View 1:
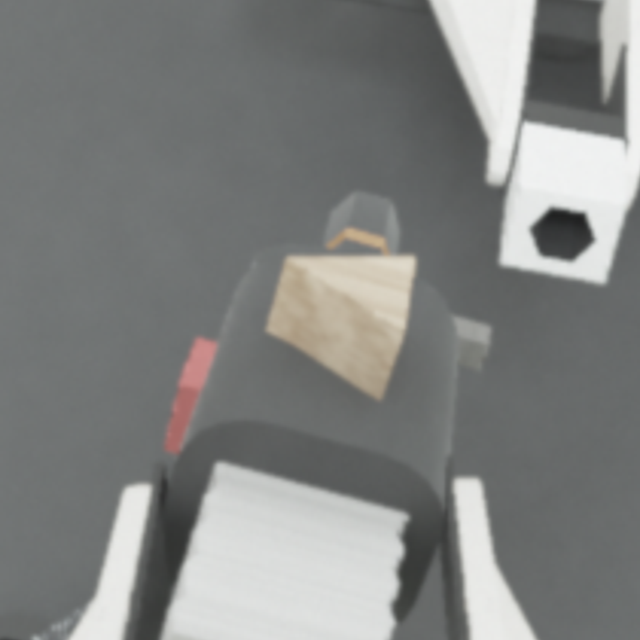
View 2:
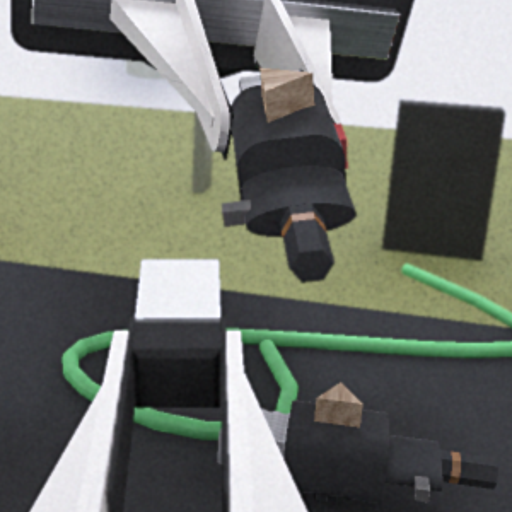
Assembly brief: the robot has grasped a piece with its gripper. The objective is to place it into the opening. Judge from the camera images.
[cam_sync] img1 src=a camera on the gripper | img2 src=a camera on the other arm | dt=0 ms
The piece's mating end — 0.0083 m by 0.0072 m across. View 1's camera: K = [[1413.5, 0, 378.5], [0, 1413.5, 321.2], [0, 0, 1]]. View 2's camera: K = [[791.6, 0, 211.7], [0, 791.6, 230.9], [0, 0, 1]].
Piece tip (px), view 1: (366, 220)
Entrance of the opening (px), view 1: (562, 234)
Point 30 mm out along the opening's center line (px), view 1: (558, 381)
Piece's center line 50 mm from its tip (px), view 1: (308, 486)
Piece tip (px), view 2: (312, 266)
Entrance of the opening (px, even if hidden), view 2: (180, 286)
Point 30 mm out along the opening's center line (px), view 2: (184, 200)
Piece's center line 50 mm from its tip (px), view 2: (281, 136)
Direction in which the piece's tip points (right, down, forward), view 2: [0.03, 0.56, -0.83]
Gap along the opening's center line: 5.5 mm
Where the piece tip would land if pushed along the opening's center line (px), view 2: (315, 285)
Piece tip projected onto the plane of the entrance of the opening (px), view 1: (372, 197)
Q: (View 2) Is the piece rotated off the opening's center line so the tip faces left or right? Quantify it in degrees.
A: Right, 1°
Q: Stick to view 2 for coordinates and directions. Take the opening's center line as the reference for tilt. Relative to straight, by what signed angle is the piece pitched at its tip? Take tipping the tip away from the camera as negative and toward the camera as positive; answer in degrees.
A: -2°
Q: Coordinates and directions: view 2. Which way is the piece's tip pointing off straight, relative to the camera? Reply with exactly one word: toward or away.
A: away
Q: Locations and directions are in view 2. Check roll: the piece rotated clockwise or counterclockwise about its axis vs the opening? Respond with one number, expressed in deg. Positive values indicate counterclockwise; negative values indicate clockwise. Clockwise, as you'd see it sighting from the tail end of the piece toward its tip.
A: -7
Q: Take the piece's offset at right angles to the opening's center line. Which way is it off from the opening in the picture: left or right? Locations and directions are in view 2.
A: Right
